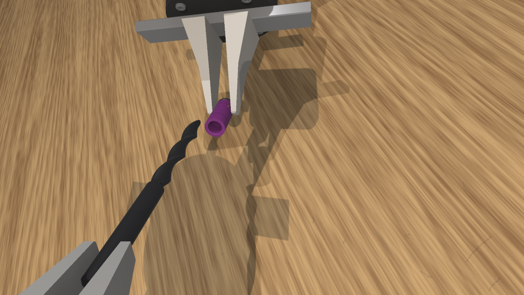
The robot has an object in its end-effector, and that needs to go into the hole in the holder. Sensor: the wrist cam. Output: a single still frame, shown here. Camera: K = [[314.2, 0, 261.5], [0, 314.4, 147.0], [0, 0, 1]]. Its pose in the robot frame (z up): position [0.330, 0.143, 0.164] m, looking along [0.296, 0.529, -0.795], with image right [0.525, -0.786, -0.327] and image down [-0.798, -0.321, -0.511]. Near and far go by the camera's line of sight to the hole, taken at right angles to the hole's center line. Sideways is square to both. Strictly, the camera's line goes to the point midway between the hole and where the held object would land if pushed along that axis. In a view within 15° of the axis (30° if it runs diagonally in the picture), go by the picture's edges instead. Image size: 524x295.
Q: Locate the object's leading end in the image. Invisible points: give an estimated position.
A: [196, 124]
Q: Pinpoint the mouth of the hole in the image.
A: [214, 127]
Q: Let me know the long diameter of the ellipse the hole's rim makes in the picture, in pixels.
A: 14
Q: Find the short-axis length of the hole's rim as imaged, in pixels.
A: 12
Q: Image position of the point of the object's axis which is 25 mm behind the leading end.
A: [178, 153]
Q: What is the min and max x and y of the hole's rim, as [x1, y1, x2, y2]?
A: [207, 121, 221, 133]
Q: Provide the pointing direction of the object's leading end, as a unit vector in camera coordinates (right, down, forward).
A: [0.13, -0.53, 0.84]
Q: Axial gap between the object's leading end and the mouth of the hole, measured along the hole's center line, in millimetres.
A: 1.8 mm
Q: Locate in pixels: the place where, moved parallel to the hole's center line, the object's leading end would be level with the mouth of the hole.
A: [197, 123]
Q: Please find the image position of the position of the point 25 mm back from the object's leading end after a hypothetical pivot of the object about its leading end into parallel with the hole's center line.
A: [178, 153]
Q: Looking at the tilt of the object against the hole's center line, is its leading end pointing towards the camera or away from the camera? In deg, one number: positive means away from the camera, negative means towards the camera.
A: 0
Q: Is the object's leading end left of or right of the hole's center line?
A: Left
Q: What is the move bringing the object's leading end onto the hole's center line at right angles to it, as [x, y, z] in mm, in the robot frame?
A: [2.6, -7.1, -4.0]
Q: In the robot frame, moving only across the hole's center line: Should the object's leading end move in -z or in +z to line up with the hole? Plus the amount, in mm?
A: 4.0 mm -z
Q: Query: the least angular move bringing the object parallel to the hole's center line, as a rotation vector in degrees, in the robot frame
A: [0, 0, 0]
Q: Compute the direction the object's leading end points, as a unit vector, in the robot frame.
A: [0.73, 0.52, -0.44]
